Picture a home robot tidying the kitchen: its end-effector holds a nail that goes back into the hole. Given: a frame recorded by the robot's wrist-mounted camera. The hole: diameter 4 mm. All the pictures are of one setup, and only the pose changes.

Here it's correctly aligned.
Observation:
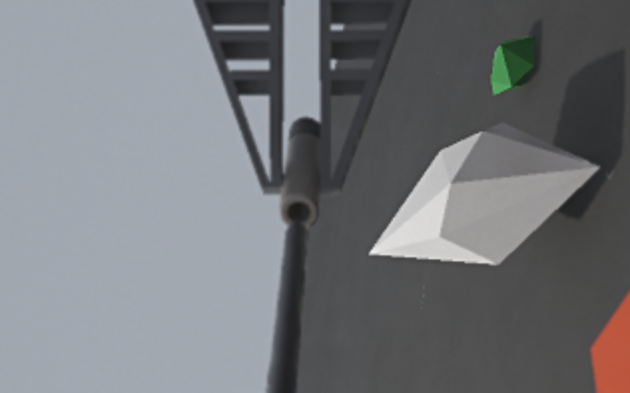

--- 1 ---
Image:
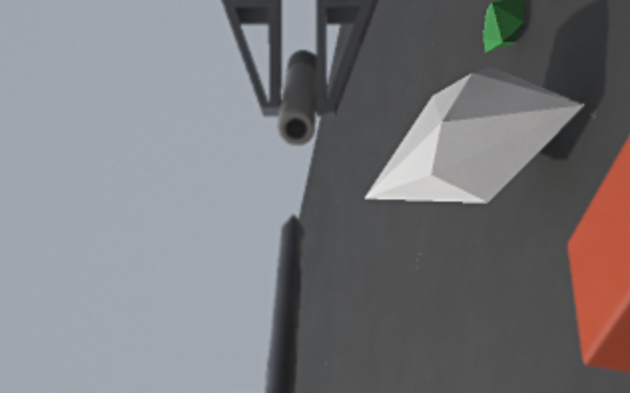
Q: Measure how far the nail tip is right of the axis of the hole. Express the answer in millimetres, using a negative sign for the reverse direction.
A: 1.2

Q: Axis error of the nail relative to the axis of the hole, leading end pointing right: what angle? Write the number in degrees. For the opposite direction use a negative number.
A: -1

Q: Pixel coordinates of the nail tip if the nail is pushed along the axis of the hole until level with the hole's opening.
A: (298, 166)

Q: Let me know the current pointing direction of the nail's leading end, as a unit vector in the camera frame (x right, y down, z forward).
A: [-0.01, -0.54, 0.84]

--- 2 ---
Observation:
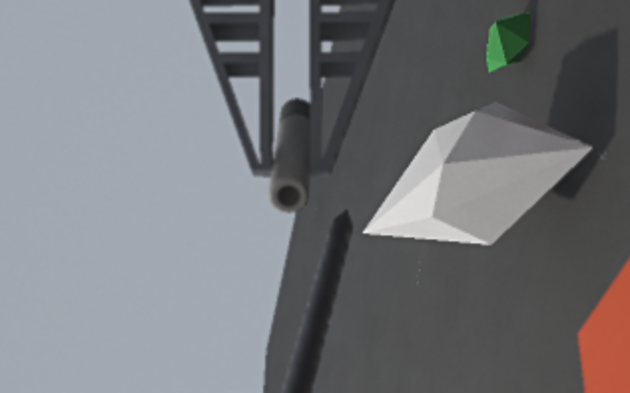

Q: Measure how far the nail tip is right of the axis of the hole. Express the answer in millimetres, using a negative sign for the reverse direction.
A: 9.2

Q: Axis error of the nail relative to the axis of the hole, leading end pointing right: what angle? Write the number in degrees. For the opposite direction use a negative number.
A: 7

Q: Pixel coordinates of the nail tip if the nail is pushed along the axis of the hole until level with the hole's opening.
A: (346, 198)

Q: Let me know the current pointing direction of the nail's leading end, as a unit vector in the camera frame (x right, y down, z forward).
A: [0.12, -0.56, 0.82]

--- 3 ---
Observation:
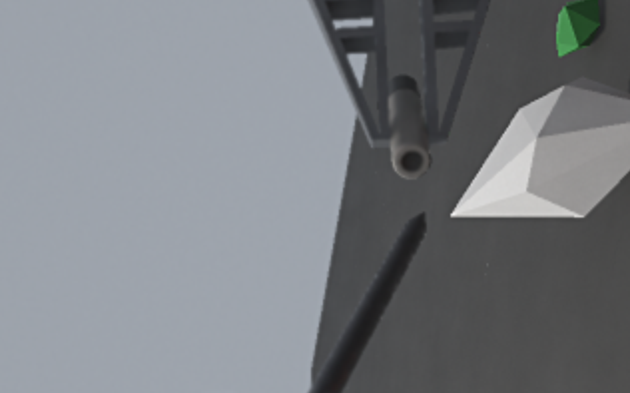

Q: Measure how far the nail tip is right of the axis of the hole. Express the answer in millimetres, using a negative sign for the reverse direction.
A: 0.8

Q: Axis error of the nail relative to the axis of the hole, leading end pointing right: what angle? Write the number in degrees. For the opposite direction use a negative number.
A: 18

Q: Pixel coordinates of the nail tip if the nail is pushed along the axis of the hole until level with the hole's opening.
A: (418, 176)

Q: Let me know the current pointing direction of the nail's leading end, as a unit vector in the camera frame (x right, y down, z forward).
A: [0.31, -0.54, 0.78]

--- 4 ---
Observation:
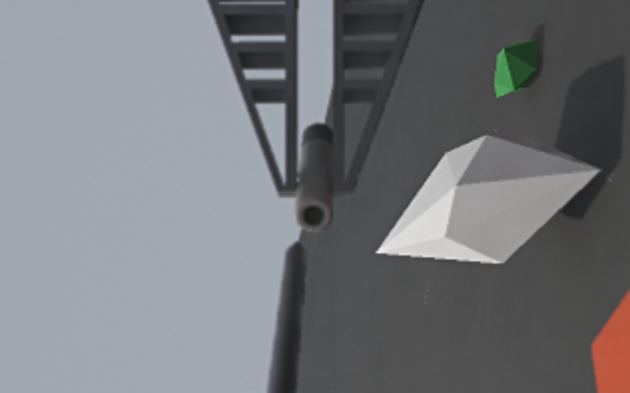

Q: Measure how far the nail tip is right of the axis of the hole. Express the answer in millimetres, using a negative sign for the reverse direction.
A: -2.2

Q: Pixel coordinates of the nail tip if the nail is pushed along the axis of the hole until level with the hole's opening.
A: (300, 216)

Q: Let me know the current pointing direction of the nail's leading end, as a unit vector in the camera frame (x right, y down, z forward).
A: [0.00, -0.46, 0.89]

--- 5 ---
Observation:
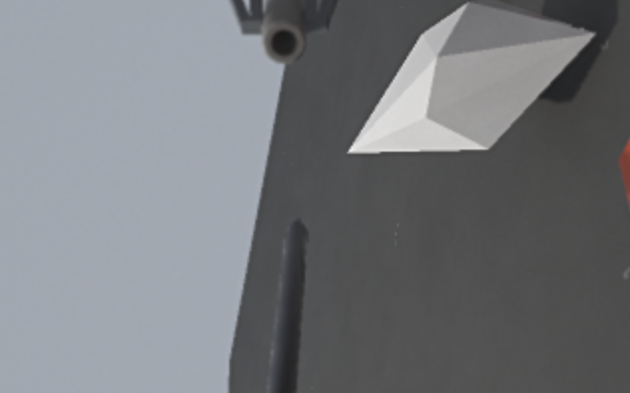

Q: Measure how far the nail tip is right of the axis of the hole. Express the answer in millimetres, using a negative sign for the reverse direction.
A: 1.8

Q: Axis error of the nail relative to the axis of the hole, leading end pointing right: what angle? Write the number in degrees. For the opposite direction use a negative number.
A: 3

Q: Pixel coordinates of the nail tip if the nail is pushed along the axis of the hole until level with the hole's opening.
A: (298, 214)

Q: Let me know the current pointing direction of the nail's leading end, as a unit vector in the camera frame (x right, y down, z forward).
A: [0.00, -0.53, 0.84]

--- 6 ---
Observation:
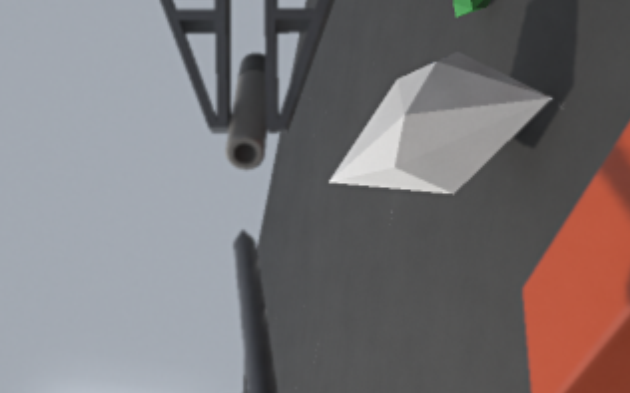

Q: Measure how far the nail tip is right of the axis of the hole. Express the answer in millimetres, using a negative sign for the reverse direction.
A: 1.3

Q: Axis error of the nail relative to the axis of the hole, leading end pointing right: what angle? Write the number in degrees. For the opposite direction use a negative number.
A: -6

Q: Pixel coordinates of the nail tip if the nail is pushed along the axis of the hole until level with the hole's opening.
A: (247, 194)

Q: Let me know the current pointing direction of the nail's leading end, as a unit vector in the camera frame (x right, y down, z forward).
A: [-0.14, -0.50, 0.86]

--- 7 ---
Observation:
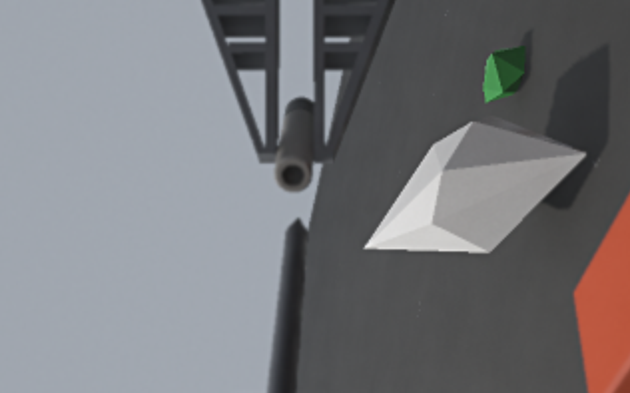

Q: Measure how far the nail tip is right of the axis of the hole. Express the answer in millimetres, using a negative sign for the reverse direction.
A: 1.7

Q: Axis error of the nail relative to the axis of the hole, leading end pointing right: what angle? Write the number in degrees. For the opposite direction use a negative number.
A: 0

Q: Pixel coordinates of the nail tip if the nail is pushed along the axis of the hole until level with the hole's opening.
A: (301, 193)

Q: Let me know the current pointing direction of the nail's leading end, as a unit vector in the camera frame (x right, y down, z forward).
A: [0.00, -0.53, 0.84]
